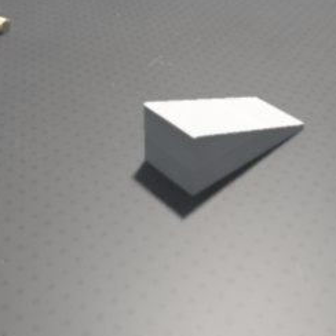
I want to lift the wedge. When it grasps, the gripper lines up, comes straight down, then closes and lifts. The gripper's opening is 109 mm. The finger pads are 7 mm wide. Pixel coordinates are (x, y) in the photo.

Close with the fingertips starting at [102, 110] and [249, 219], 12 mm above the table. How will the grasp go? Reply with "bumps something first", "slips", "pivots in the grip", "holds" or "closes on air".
holds
